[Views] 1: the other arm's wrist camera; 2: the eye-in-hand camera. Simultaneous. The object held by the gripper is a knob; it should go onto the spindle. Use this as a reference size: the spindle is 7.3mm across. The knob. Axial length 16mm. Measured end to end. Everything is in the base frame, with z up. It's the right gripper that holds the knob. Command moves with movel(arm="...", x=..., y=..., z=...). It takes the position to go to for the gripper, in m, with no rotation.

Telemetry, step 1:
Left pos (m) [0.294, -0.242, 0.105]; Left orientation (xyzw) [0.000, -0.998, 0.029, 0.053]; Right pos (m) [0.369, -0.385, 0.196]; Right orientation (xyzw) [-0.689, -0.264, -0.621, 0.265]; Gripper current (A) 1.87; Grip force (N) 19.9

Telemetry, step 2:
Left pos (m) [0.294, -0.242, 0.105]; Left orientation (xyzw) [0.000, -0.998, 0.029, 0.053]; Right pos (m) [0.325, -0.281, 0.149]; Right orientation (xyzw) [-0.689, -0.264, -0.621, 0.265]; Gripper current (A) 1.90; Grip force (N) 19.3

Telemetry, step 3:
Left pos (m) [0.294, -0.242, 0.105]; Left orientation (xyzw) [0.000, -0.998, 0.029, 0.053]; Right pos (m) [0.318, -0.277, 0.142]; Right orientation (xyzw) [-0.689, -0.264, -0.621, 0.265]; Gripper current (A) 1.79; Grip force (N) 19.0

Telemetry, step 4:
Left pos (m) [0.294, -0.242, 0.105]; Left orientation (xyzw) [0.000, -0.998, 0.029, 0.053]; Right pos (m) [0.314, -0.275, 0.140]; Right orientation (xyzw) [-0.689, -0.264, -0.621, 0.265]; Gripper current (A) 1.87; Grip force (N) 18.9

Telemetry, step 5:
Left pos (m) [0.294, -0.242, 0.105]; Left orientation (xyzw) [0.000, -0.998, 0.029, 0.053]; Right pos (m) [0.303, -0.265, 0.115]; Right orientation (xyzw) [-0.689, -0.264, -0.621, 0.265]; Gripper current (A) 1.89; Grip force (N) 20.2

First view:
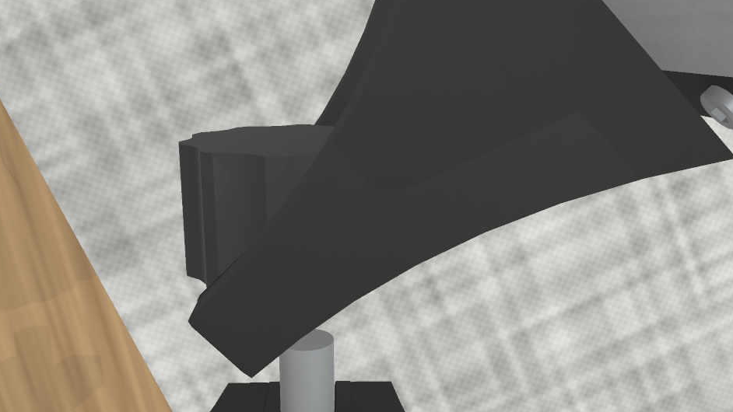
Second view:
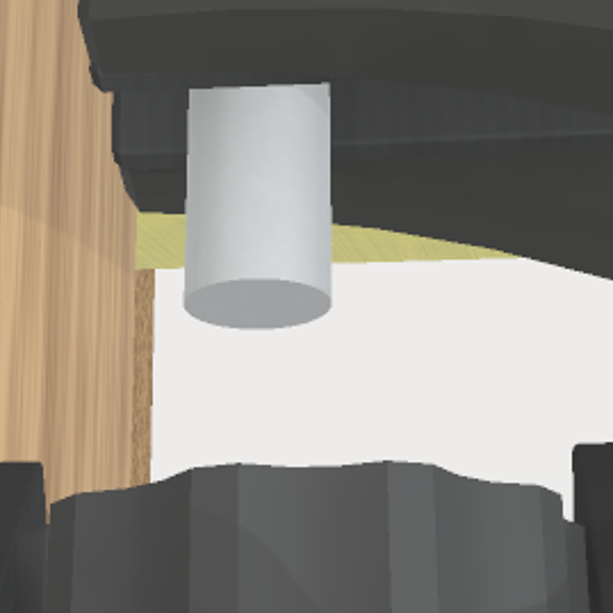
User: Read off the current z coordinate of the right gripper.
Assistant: 0.115
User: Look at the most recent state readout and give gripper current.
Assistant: 1.89 A
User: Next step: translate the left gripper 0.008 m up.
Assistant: movel(arm="left", x=0.294, y=-0.242, z=0.113)
